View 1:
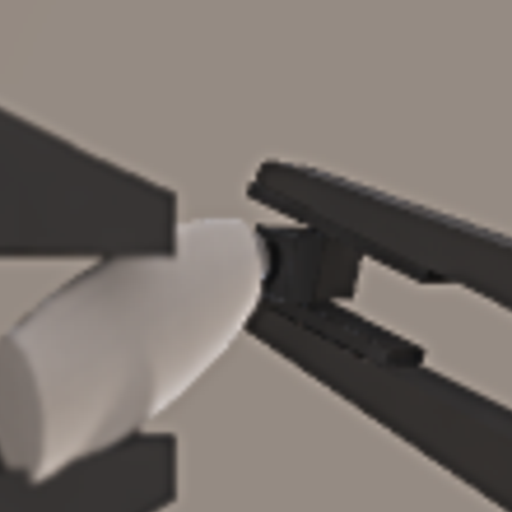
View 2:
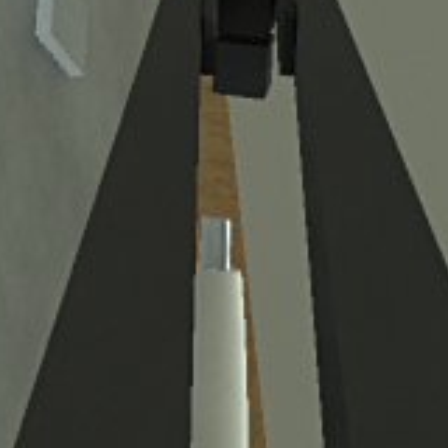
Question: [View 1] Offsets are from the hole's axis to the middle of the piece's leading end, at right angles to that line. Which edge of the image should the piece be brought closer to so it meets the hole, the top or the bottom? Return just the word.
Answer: bottom
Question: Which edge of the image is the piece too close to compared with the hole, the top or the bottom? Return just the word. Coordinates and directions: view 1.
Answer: top
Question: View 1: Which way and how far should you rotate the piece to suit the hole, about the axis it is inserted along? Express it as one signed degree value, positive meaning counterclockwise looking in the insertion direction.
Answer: -18.2°
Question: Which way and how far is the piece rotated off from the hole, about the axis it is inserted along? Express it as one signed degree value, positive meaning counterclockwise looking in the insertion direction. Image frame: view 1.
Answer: +18.2°
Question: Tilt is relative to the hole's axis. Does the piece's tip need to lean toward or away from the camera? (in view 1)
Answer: It needs to lean toward the camera.
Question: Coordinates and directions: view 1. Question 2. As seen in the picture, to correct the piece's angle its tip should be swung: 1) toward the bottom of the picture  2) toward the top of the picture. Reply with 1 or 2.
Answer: 1
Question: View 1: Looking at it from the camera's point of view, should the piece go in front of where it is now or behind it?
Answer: behind
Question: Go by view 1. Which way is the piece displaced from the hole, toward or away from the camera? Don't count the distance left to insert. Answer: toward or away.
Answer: toward
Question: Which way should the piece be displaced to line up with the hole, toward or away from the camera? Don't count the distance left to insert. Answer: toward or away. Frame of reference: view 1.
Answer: away
